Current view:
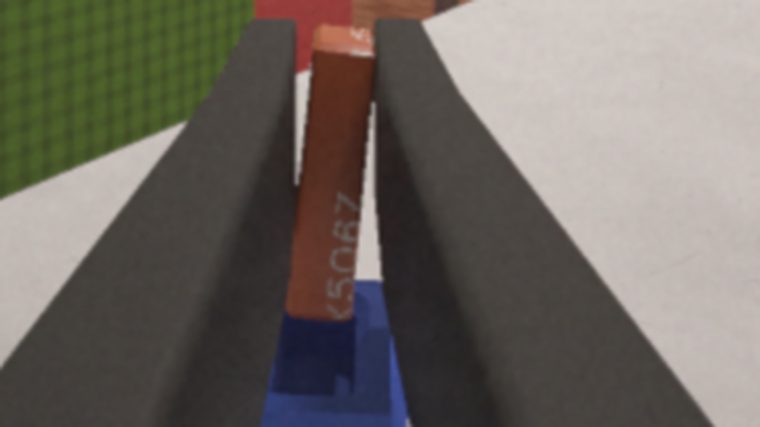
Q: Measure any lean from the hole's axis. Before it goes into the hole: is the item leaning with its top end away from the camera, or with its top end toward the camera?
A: away
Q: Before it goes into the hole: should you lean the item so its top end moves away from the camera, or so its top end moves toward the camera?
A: toward
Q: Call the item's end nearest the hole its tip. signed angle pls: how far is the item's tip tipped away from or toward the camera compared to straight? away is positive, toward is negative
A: -9°
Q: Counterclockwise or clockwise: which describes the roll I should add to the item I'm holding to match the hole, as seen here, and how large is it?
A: Clockwise, 3°.
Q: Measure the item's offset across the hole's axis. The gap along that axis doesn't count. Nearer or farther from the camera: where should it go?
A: nearer
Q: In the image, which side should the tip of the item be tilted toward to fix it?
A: Right
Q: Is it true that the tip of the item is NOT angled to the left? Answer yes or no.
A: no
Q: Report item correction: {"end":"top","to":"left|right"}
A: {"end":"top","to":"left"}
